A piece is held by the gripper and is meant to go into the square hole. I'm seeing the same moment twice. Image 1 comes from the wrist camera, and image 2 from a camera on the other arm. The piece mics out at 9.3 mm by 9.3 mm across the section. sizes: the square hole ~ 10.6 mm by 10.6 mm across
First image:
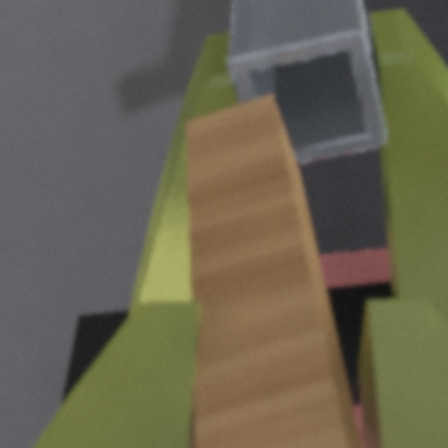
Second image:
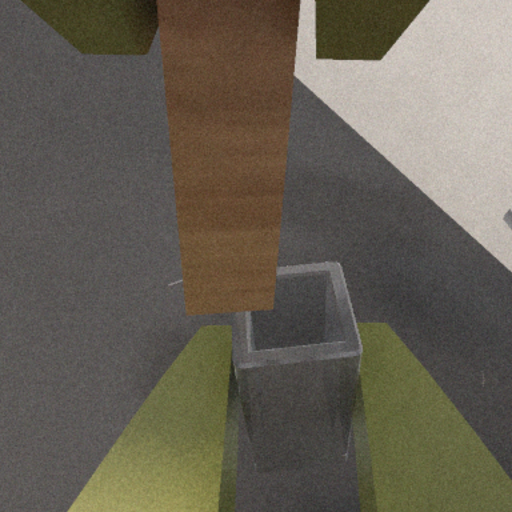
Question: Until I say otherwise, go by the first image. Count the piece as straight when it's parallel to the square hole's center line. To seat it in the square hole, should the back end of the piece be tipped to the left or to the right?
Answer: left
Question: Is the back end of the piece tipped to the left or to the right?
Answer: right
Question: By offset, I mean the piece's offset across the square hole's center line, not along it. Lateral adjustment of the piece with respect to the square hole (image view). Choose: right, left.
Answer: Right
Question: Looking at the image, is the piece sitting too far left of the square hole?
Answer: Yes
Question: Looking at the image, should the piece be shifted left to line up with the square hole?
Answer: No
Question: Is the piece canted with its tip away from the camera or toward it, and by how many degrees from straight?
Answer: Tip away from the camera, 4°
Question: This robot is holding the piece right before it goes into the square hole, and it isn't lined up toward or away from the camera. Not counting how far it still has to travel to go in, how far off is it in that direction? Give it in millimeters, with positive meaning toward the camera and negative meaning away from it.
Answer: -1.4 mm
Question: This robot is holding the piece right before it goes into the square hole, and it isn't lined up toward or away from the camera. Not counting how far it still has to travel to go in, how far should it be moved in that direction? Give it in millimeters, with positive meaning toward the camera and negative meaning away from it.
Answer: +1.4 mm
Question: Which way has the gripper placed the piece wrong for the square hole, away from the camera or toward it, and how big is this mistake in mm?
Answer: Away from the camera, 1.4 mm.
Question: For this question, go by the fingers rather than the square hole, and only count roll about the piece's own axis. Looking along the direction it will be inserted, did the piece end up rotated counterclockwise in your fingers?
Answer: Yes
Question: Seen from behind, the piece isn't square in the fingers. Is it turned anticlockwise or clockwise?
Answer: anticlockwise
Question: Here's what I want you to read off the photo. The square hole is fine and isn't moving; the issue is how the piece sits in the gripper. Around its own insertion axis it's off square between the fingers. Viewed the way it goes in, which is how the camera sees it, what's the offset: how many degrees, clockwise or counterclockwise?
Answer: 16 degrees counterclockwise
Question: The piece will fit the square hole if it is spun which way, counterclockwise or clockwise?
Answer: clockwise
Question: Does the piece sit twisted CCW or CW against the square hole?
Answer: It sits twisted 3° CCW.
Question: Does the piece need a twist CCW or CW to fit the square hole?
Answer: It needs a 3° twist CW.
